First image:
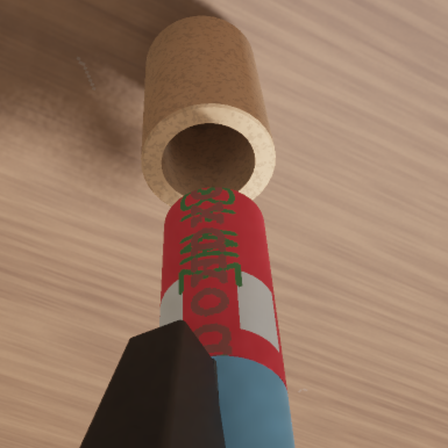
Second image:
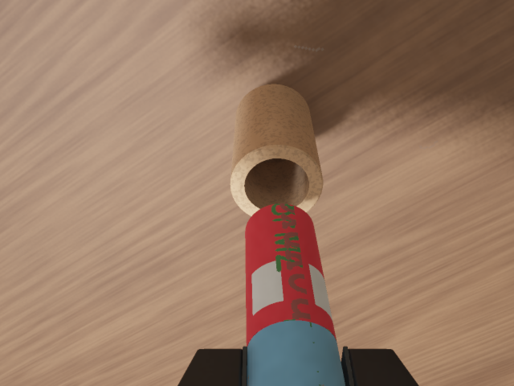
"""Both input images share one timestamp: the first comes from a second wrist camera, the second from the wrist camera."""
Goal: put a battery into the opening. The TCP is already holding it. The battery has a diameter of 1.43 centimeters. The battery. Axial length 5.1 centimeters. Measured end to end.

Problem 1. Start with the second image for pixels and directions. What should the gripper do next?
It's lined up and straight, so push it straight in.
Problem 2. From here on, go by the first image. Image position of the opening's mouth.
(208,163)
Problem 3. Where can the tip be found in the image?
(214,226)
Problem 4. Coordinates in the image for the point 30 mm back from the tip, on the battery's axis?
(221,395)
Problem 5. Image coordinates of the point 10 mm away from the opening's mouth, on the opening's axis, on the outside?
(211,200)
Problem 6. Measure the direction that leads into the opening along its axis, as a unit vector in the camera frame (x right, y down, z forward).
[0.00, -0.57, 0.82]
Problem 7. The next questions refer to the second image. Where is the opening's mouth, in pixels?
(276,186)
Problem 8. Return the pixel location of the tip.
(279,230)
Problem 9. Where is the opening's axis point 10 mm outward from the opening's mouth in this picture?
(278,212)
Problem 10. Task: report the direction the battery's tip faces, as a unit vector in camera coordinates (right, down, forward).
[-0.03, -0.55, 0.83]
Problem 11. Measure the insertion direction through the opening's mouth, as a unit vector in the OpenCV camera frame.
[0.00, -0.57, 0.82]
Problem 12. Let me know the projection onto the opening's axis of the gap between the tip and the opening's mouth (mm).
16 mm
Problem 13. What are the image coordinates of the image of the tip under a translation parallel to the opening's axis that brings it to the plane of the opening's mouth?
(277,186)
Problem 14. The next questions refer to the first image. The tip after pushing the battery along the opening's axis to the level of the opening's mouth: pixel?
(208,162)
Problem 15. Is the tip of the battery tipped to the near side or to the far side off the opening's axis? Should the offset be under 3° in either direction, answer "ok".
ok
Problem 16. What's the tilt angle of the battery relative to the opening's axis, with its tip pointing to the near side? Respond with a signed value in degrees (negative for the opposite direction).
-1
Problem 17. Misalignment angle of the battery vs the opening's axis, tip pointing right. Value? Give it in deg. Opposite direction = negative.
1
